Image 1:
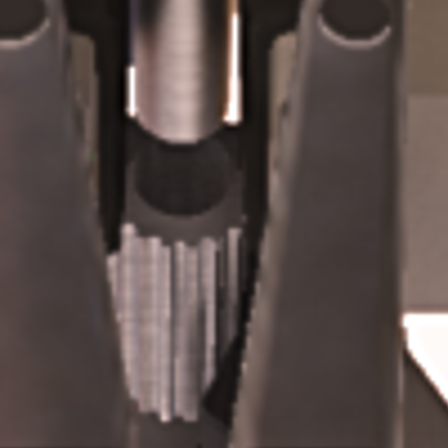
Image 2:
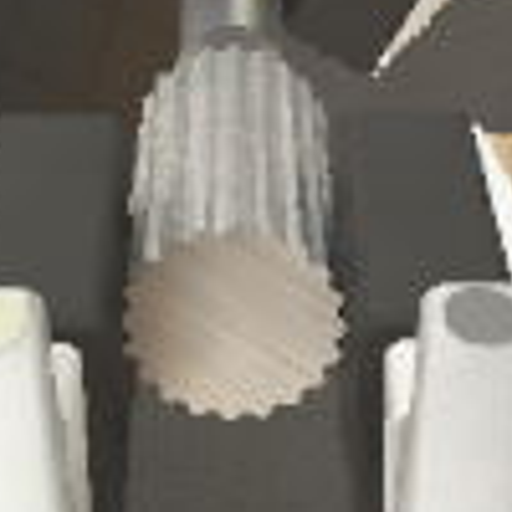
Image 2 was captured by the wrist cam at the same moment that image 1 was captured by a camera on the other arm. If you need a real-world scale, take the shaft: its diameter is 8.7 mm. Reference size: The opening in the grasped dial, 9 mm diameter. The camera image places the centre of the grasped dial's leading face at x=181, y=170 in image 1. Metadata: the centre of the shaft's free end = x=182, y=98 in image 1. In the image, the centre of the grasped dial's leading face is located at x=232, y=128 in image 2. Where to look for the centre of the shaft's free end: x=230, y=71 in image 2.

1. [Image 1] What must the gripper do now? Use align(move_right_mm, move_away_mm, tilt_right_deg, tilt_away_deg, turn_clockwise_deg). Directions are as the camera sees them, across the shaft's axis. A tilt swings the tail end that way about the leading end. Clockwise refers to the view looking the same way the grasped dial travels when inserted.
align(0.0, 0.0, 0, 0, 0)
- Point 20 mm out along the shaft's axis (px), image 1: x=181, y=258
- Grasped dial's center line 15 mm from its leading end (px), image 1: x=180, y=285
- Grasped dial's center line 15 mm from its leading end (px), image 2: x=232, y=249
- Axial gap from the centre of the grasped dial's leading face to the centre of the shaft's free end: 8.7 mm
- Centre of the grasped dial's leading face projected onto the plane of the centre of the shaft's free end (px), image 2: x=231, y=71
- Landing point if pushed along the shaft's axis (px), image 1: x=182, y=98
